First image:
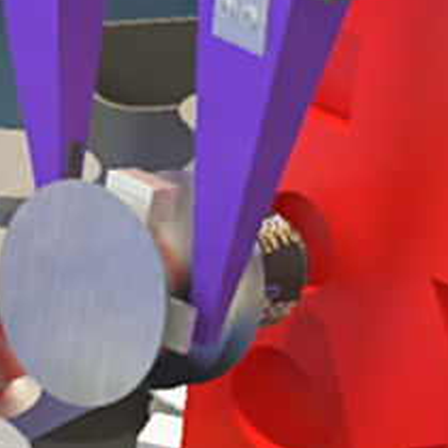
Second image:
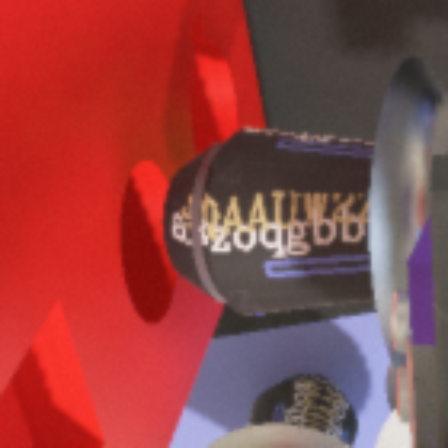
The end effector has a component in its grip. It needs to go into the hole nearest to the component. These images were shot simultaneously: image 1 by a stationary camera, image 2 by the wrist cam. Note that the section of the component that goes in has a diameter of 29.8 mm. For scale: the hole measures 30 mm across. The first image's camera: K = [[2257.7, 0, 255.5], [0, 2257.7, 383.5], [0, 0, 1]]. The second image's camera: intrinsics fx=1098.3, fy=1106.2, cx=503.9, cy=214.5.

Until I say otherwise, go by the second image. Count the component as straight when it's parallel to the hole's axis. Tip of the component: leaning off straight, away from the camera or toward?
Away
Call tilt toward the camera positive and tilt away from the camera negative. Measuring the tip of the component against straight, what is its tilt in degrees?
-10°
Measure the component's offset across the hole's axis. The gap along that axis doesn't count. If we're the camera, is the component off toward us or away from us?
away from us
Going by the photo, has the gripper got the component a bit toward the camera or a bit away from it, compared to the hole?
A bit away from the camera, 3 mm.
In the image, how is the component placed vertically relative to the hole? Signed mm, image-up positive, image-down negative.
+4 mm
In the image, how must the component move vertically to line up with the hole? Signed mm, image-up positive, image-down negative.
-4 mm
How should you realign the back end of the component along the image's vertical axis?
Tilt it up
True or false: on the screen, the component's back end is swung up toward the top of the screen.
False
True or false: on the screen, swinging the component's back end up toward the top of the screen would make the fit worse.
False
